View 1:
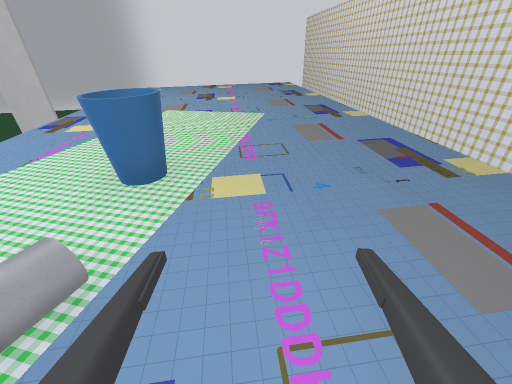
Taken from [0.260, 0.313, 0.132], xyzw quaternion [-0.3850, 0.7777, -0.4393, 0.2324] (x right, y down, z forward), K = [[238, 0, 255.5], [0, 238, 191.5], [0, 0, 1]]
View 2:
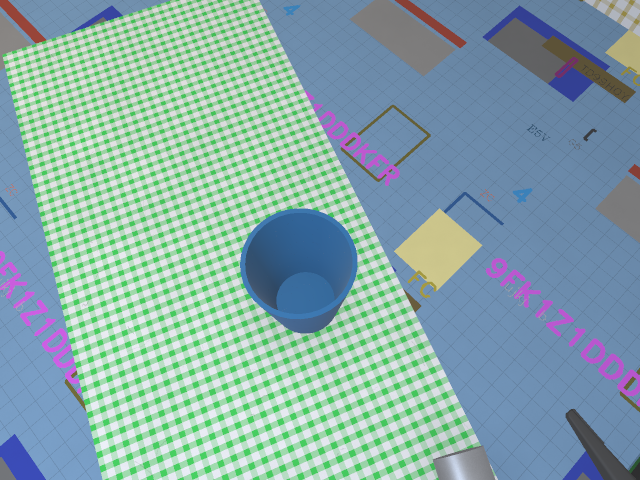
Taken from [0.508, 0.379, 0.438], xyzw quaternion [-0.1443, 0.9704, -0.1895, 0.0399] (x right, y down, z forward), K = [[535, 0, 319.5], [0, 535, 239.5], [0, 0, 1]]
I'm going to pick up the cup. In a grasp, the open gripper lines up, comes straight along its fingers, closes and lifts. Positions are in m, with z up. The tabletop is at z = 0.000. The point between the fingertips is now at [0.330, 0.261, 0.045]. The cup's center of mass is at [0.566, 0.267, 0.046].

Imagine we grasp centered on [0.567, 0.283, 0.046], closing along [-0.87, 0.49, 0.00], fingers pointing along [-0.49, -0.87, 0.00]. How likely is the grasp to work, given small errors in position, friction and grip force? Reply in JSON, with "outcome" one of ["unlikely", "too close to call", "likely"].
{"outcome": "too close to call"}
